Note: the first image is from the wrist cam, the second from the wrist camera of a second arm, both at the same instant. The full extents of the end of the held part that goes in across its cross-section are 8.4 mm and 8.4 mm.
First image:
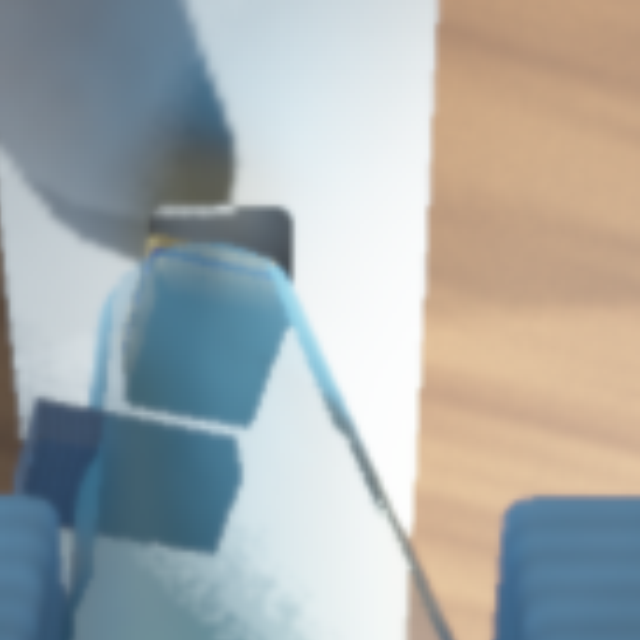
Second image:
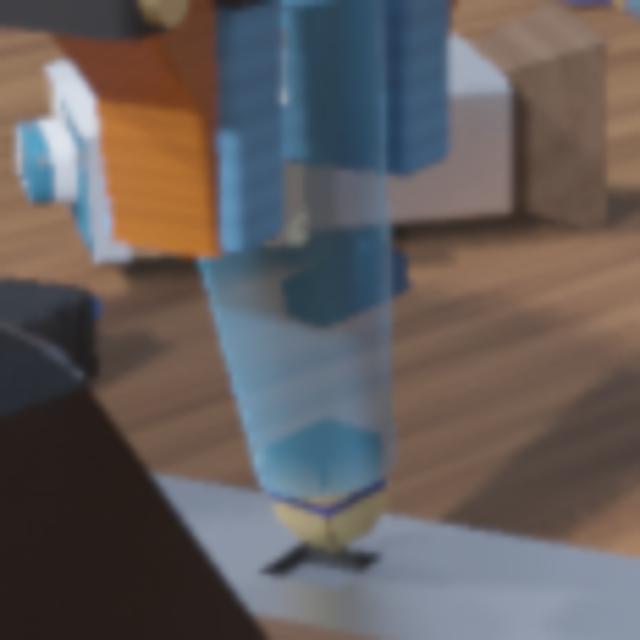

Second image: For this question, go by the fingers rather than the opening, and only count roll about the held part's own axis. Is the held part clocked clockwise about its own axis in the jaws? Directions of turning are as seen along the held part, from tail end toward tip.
Yes
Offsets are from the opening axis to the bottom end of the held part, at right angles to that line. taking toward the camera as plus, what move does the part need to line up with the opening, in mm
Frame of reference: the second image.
+1 mm
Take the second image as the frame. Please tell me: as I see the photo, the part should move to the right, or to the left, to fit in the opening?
To the left
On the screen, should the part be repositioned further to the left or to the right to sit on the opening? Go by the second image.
It should be repositioned further to the left.
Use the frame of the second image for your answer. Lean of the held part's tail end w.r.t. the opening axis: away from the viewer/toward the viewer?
Toward
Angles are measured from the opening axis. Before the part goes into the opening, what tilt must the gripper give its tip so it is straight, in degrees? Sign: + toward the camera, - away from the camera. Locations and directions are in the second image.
+2.7°
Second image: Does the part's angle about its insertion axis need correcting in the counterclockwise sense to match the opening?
Yes.
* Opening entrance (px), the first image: (222, 273)
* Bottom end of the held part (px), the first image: (192, 280)
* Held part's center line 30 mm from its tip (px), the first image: (237, 562)
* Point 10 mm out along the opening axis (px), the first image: (222, 344)
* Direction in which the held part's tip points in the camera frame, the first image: [-0.12, -0.64, 0.76]
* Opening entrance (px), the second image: (321, 564)
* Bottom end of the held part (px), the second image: (336, 535)
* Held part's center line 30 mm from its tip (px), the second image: (293, 243)
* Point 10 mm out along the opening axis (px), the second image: (317, 468)
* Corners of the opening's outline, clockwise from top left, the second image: (255, 573), (304, 540), (386, 555), (339, 589)
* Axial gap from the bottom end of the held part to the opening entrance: 2 mm
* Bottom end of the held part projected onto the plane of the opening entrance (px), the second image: (337, 558)
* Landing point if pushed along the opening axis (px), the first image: (193, 263)
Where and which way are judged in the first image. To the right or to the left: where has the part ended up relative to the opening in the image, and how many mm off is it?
To the left, 2 mm
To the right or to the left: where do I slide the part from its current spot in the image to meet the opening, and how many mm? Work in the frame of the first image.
To the right, 2 mm
